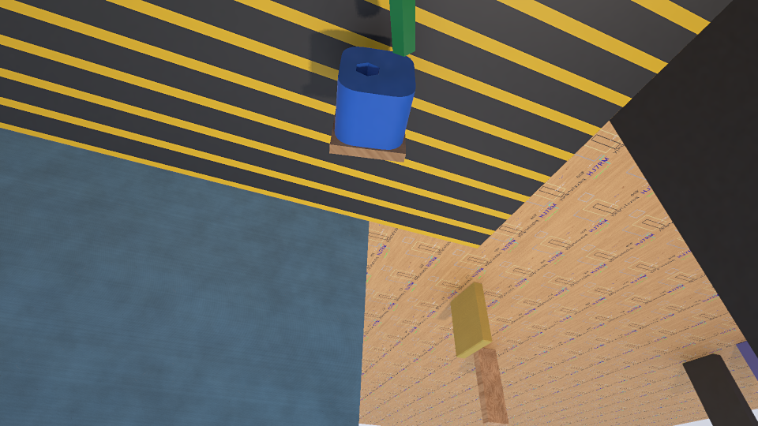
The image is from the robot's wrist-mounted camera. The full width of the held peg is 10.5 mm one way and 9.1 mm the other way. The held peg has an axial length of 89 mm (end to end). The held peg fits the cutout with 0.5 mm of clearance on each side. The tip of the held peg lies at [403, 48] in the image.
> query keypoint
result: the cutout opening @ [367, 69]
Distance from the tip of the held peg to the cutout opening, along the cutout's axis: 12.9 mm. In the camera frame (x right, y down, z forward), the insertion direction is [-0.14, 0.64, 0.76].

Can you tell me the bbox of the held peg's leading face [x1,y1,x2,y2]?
[393, 40, 414, 56]
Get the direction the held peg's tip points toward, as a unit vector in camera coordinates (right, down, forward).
[0.09, 0.40, 0.91]
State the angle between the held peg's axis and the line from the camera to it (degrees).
48
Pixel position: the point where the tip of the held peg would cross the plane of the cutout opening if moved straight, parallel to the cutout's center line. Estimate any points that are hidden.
[398, 76]
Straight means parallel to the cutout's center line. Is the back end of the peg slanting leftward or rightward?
It slants leftward.
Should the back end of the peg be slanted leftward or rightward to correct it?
It should be slanted rightward.
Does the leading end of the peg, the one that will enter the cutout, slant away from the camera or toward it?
away
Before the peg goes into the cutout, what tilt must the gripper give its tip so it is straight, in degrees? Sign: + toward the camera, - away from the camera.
+18°
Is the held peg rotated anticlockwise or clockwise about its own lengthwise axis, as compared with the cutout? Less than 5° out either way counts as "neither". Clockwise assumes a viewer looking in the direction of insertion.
neither
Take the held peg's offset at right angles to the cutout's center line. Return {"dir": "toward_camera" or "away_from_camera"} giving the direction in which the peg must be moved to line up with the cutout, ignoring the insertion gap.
{"dir": "away_from_camera"}
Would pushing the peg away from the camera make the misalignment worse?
No
